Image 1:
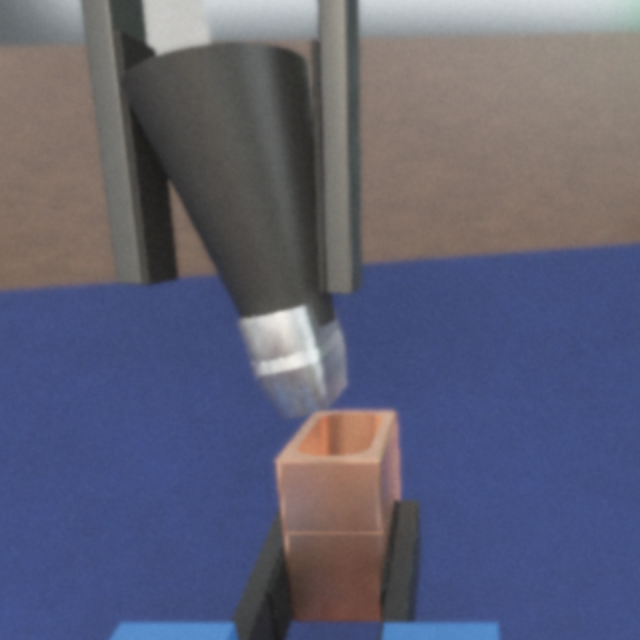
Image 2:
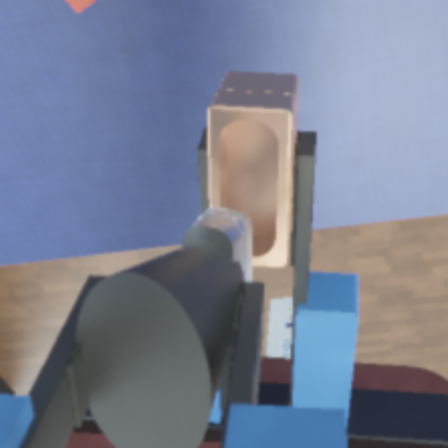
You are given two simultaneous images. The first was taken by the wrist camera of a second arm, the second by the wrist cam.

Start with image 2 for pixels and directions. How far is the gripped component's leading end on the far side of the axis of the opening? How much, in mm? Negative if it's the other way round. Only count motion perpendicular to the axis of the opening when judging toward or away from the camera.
10.0
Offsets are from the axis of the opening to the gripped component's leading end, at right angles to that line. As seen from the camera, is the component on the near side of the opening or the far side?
far
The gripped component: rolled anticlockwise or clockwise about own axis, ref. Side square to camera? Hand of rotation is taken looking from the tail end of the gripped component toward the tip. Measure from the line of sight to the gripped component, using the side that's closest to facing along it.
Anticlockwise
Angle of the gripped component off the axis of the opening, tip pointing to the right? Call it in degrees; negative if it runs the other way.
12
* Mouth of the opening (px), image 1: (342, 432)
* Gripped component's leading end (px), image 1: (315, 399)
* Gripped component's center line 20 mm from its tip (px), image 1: (268, 239)
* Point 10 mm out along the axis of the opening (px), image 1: (338, 363)
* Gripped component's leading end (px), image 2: (234, 260)
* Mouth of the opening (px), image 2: (248, 192)
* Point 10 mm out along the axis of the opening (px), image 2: (241, 215)
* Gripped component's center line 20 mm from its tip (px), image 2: (190, 316)
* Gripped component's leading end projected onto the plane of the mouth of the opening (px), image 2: (238, 243)
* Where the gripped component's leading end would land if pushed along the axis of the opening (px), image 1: (319, 450)
